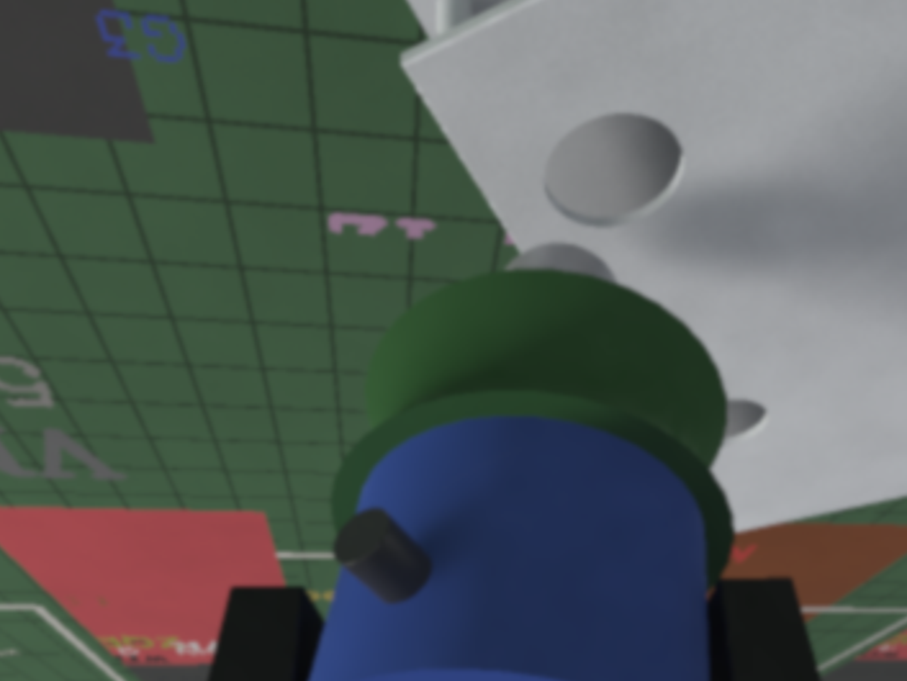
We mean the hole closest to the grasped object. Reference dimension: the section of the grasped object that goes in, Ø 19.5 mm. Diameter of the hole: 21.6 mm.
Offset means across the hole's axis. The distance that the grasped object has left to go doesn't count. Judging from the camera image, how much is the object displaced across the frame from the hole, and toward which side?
10.4 mm toward the left
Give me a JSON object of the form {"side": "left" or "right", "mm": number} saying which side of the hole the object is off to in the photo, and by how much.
{"side": "left", "mm": 10.4}
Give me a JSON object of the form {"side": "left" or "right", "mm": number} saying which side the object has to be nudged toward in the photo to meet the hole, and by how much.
{"side": "right", "mm": 10.4}
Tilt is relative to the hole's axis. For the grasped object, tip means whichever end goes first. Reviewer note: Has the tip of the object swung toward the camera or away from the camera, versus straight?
The tip has swung 15° away from the camera.
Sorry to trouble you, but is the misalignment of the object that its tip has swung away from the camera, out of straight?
Yes
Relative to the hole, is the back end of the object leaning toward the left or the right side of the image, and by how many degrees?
Toward the left side, 7 degrees
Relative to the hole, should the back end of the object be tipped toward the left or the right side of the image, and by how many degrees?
Toward the right side, 7 degrees
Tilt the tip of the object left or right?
Left
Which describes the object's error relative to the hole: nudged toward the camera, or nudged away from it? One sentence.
It's nudged away from the camera.
